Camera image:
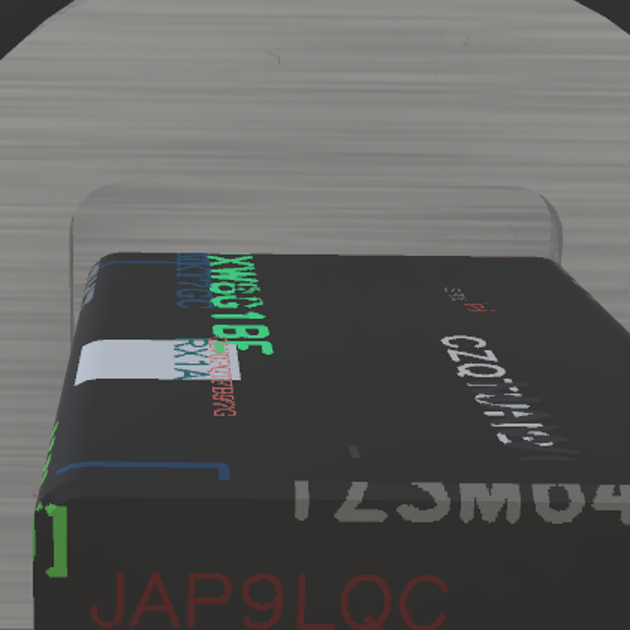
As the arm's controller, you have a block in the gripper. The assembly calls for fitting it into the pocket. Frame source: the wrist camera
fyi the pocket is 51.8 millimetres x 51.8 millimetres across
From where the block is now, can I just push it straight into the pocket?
Yes. It's lined up and straight, so push it straight in.
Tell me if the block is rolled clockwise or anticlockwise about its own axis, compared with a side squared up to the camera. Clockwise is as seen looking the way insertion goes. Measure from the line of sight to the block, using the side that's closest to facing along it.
clockwise
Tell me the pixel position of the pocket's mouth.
[308, 415]
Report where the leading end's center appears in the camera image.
[318, 473]
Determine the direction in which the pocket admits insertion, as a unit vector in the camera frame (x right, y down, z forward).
[0.01, -0.25, 0.97]
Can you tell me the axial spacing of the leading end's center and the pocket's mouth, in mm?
10.9
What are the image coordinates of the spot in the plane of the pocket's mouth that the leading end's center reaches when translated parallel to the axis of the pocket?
[307, 428]
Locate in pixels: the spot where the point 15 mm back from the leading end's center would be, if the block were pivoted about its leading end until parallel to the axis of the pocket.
[336, 548]
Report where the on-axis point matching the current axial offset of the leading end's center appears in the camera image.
[319, 459]
